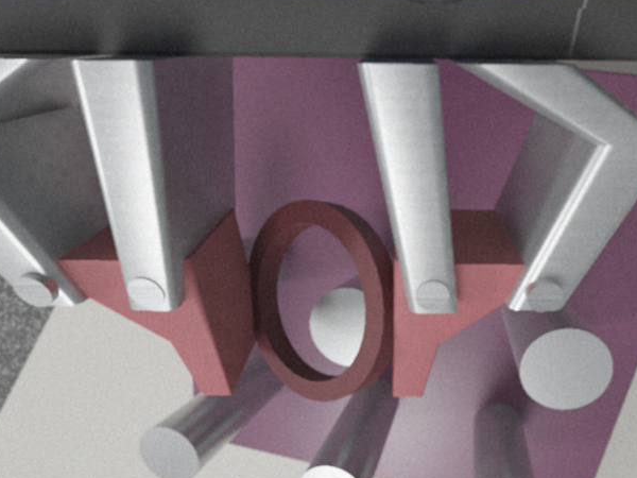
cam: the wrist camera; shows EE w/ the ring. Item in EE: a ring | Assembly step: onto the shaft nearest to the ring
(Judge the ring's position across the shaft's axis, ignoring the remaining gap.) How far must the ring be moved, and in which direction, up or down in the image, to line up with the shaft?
10 mm down

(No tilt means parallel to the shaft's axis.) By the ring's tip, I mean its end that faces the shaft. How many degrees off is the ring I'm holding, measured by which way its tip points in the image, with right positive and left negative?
27°

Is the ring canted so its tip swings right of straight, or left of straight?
Right

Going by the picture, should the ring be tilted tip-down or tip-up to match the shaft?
tip-up
